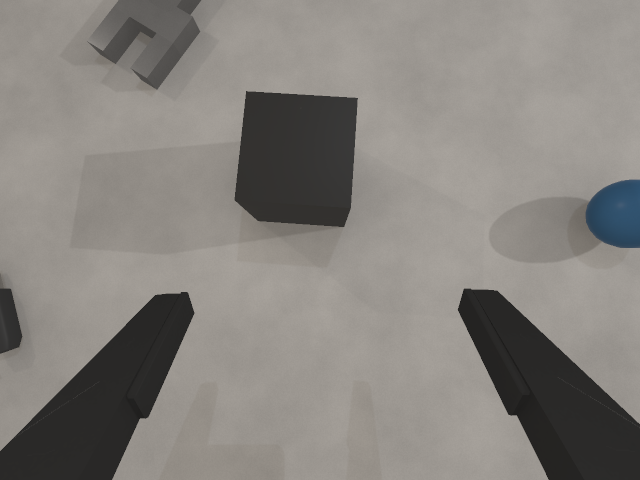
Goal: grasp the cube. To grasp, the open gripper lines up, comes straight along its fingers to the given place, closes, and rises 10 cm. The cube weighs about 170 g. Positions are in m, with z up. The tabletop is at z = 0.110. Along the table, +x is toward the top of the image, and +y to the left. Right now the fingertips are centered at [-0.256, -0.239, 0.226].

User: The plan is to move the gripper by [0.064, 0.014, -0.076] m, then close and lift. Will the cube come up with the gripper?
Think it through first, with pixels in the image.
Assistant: Open fingertips: [227, 177] and [372, 175]
Their height above the table: 0.040 m
Way in: clear.
The fingers overlap it by 0.027 m from their tips.
Width at the pads: 0.059 m
Once gripped, the pads press on it head-on.
Weight: about 170 g
Center of mass: [301, 167]
The pads can hold that.
Answer: Yes

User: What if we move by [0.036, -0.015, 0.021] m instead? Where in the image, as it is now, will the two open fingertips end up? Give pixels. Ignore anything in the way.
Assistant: [224, 162] and [548, 156]

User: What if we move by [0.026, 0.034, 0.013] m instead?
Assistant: [56, 211] and [349, 206]

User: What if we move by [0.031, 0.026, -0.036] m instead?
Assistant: [167, 222] and [358, 219]

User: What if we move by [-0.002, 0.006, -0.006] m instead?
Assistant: [180, 307] and [433, 304]

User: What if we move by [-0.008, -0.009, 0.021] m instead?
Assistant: [193, 341] and [539, 337]

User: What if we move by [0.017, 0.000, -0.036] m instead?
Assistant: [228, 256] and [422, 253]
